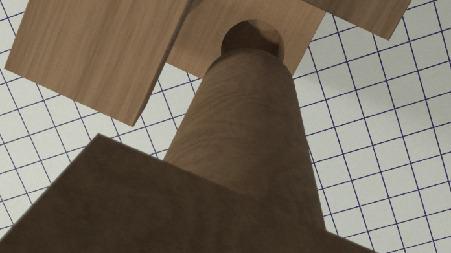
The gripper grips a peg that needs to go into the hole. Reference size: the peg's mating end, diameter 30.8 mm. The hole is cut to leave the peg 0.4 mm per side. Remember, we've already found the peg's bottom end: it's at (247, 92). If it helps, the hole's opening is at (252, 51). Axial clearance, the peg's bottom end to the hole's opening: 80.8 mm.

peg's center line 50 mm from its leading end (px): (240, 154)
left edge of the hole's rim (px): (220, 50)
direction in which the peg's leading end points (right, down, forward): [0.14, -0.23, 0.96]
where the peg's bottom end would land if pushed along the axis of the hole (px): (243, 48)
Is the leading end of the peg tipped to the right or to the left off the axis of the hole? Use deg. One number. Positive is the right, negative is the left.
4
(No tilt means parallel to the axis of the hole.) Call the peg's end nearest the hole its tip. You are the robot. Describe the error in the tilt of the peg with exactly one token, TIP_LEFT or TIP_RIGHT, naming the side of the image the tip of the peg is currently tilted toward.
TIP_RIGHT
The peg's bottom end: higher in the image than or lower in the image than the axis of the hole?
higher
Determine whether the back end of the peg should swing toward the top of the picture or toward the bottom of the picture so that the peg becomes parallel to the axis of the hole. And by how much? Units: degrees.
up, 1°
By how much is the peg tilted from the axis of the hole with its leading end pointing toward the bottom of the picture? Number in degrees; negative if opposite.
-1
